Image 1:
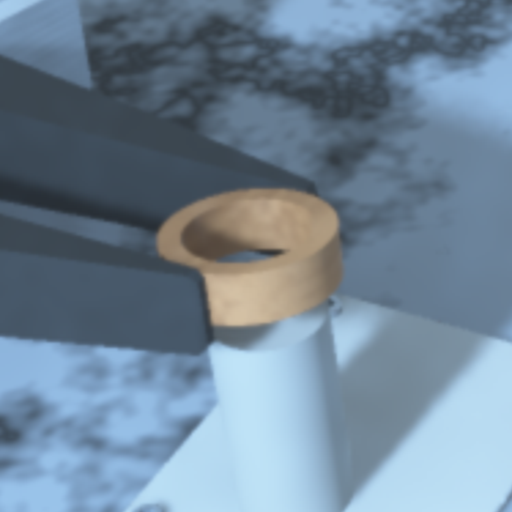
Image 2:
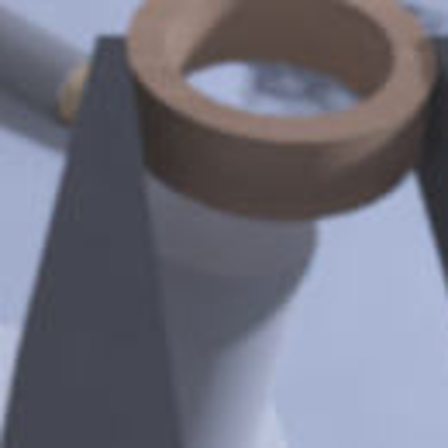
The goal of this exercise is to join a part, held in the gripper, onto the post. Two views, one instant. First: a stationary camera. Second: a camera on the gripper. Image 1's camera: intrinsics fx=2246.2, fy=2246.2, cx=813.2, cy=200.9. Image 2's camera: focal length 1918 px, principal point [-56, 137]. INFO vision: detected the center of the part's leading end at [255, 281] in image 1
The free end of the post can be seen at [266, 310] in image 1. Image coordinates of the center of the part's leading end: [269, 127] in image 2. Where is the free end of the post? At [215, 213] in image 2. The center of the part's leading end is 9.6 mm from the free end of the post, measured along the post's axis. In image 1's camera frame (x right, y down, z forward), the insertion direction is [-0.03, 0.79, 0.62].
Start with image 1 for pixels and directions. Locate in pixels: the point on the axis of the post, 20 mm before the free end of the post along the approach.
[251, 217]
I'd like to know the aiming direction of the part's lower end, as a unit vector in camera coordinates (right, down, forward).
[0.00, 0.88, 0.48]
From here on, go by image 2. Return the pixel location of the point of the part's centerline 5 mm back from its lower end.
[274, 85]
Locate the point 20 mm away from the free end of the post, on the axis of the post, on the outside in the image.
[262, 37]
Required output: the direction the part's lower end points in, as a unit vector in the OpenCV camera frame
[0.00, 0.79, 0.62]
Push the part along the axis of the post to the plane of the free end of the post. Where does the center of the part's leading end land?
[246, 208]
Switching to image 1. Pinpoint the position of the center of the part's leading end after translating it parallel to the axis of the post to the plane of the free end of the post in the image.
[262, 325]
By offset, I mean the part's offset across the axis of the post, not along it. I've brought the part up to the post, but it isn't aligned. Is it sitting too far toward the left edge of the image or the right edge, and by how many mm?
The left edge, 1.0 mm
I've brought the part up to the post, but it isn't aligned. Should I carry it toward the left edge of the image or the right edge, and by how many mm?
The right edge, 1.0 mm
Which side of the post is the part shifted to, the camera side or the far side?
The camera side, 3.6 mm.
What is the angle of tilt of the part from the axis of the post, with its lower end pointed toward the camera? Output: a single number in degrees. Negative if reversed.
10
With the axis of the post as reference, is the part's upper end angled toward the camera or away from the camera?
away
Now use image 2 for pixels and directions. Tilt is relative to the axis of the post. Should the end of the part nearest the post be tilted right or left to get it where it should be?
left
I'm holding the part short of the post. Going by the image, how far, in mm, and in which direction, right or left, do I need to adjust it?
2.8 mm, left
